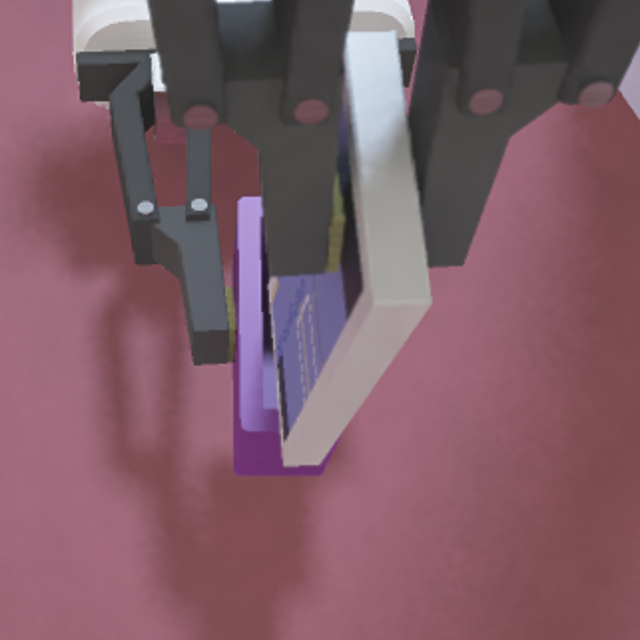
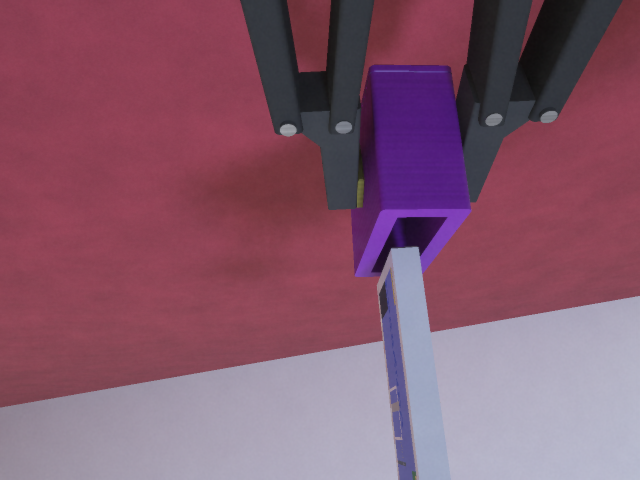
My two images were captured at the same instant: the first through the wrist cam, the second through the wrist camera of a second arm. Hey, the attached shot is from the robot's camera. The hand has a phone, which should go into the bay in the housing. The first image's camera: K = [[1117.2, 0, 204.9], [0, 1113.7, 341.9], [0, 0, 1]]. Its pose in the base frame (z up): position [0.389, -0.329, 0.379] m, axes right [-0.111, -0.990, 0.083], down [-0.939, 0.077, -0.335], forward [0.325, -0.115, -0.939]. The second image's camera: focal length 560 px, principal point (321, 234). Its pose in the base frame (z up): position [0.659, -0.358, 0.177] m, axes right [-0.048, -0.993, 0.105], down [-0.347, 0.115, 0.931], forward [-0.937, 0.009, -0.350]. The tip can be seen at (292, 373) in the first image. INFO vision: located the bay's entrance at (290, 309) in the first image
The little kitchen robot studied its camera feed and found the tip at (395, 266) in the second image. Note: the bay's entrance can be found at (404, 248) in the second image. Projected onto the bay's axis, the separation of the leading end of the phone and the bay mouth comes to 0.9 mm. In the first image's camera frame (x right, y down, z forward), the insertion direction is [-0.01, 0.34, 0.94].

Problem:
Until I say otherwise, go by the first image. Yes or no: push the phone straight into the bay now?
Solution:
No. Tilt the phone's tail end 3 deg left, pivoting on its tip. Turn it 3 deg clockwise, as seen from its tail end. Shift the phone 4.4 mm left and 16.6 mm farther from the camera. Then slide it straight in.
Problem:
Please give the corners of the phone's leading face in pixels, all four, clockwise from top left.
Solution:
(270, 288), (300, 287), (316, 463), (285, 464)
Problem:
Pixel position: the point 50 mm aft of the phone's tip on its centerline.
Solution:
(324, 301)
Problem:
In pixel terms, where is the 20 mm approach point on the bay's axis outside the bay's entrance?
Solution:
(297, 278)
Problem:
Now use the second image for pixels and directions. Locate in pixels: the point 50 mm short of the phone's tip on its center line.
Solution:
(413, 415)
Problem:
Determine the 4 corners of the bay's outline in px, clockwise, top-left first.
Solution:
(397, 217), (447, 216), (409, 271), (370, 272)
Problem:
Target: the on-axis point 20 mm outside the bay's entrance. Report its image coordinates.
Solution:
(410, 308)
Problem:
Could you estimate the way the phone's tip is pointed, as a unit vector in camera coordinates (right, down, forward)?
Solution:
[-0.07, -0.94, 0.34]
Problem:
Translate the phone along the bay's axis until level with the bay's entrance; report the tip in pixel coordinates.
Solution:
(394, 264)
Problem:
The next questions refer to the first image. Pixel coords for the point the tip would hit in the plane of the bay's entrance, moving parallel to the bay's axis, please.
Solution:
(292, 374)
